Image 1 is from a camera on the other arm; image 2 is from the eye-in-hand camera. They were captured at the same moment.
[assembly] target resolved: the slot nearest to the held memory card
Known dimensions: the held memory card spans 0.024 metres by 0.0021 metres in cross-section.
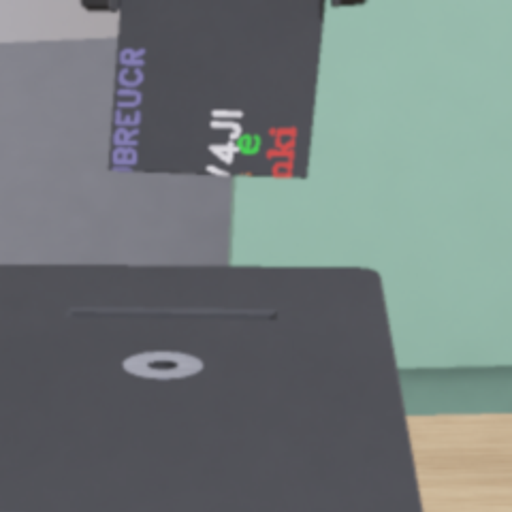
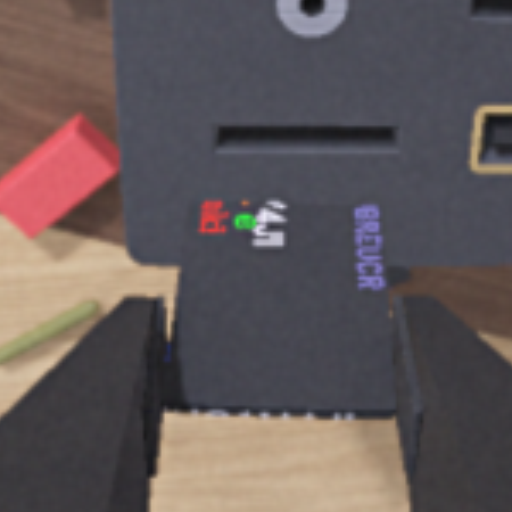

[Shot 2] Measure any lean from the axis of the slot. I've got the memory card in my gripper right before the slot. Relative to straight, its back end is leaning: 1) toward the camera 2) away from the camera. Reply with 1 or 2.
2
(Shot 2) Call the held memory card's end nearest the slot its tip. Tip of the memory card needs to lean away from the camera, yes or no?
Yes
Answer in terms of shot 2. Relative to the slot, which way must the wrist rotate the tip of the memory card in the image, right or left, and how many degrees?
Left, 3.4 degrees
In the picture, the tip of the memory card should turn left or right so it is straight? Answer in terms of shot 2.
left
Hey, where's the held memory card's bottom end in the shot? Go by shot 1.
(206, 174)
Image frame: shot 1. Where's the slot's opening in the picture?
(170, 313)
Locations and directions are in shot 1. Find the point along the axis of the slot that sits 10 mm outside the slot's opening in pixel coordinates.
(173, 236)
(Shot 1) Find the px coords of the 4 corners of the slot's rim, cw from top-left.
(71, 307), (273, 310), (273, 318), (69, 316)
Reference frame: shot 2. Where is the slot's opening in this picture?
(308, 139)
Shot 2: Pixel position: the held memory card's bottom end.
(284, 208)
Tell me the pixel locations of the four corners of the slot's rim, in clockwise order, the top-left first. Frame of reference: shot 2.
(217, 128), (399, 128), (397, 150), (217, 150)
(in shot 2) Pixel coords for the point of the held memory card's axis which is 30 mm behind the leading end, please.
(278, 397)
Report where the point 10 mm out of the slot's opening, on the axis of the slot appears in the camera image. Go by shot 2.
(312, 175)
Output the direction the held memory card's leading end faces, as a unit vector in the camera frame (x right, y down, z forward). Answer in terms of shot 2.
[0.05, -0.58, 0.81]
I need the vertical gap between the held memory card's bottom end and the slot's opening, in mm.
17.8 mm
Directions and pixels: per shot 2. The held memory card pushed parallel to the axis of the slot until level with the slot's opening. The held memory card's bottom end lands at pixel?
(281, 141)
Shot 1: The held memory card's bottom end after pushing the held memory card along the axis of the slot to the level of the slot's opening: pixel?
(201, 313)
